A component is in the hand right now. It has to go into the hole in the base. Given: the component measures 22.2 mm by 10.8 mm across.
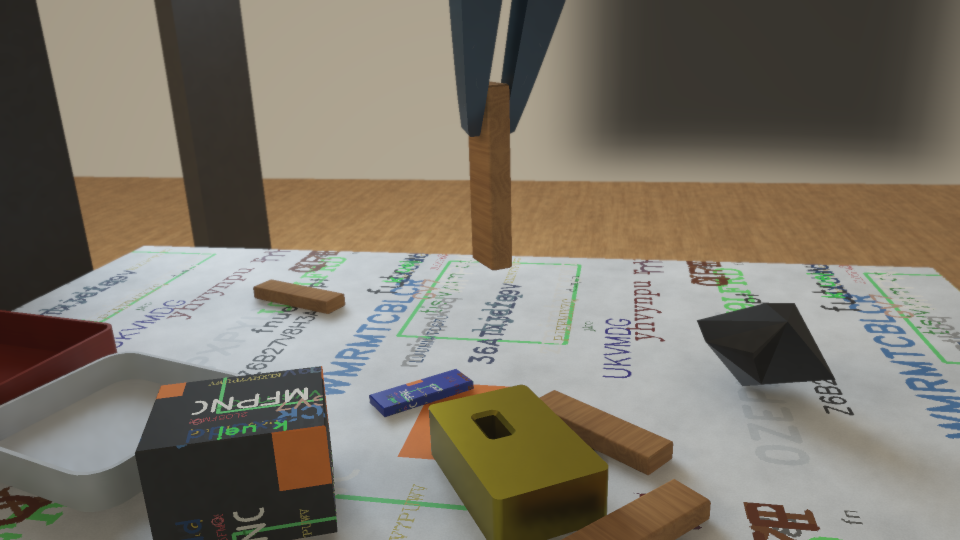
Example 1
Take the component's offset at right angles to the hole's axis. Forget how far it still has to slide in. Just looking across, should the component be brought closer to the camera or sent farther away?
closer

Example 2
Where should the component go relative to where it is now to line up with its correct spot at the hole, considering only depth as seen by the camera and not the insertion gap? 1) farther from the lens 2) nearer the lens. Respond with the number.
2

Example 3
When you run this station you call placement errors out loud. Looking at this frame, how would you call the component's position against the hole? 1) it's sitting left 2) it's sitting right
2

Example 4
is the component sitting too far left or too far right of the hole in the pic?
too far right
